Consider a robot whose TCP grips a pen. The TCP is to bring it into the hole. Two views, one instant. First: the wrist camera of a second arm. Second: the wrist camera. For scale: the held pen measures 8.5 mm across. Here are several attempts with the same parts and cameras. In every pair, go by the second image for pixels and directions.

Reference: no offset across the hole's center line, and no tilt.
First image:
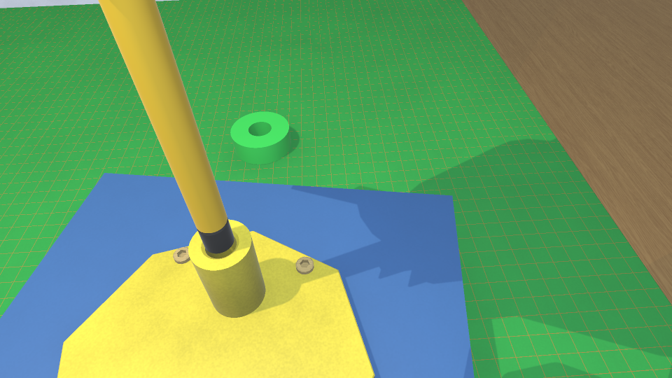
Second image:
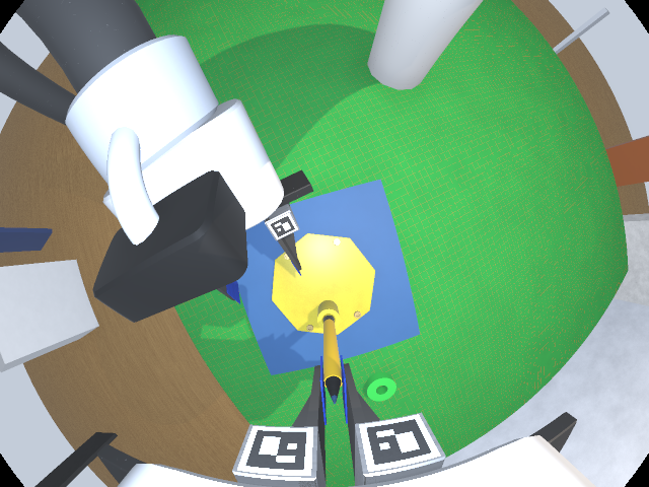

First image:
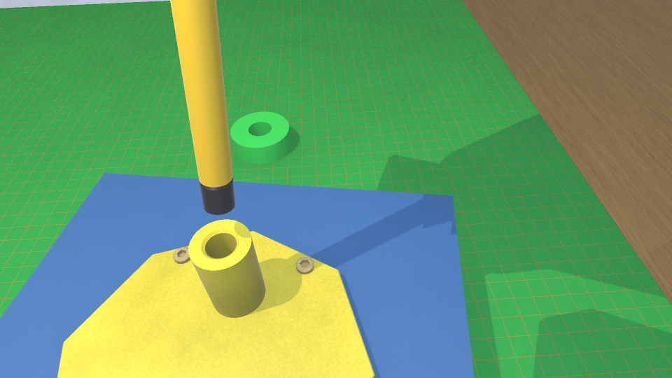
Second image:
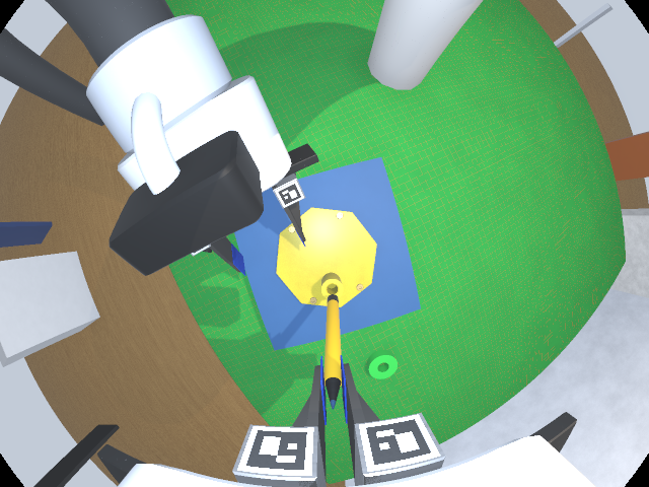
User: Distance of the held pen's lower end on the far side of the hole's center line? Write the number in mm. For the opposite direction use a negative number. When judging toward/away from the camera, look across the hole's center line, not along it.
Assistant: 4

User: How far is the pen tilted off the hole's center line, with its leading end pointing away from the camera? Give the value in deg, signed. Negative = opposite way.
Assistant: -9

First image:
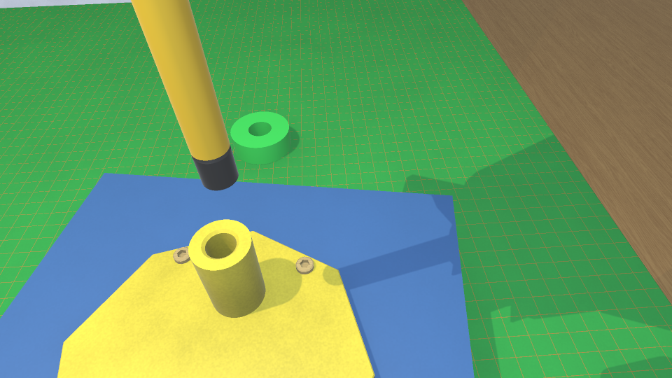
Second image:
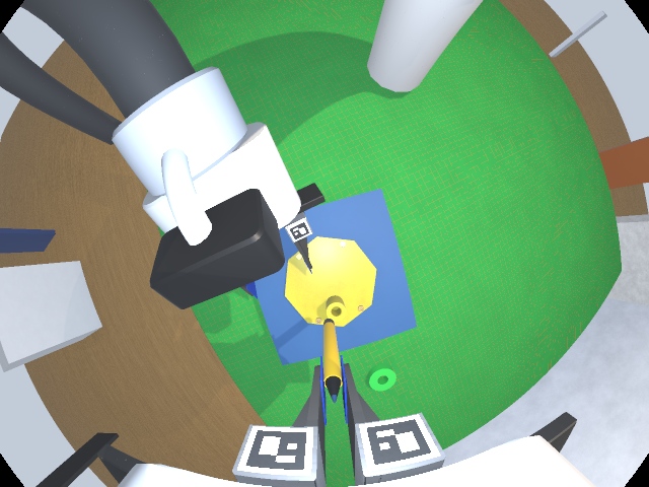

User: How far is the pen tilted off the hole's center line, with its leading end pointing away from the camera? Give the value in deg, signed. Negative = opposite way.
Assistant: 1

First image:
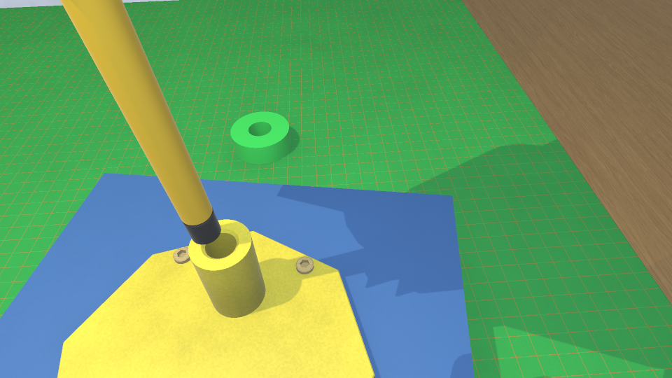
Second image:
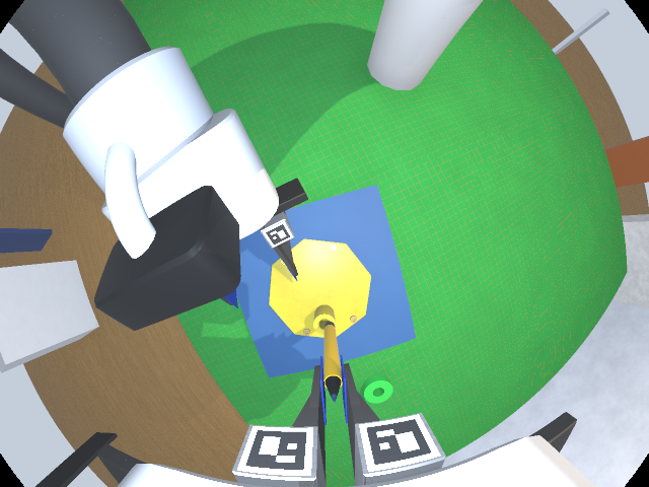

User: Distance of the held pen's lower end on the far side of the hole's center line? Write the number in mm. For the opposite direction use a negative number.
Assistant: 0

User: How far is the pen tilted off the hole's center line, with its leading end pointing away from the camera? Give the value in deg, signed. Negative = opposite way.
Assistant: 3

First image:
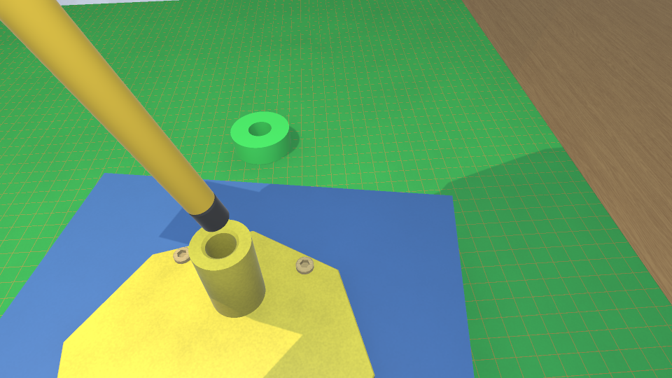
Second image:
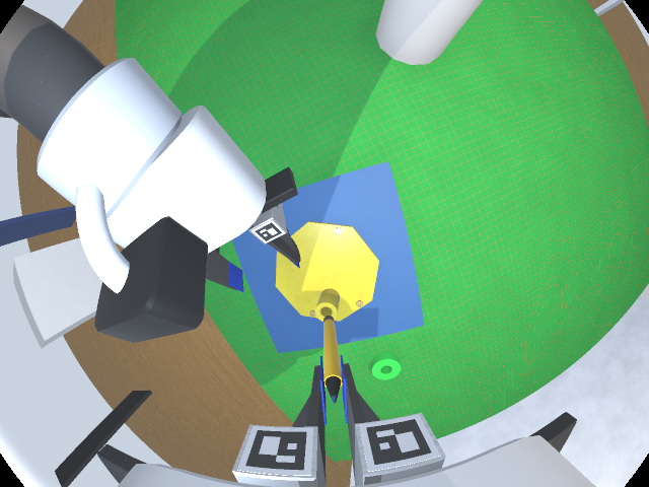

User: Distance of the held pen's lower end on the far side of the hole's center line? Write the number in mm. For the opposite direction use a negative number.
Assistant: 3

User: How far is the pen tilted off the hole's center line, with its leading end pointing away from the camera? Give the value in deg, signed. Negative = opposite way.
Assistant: 13
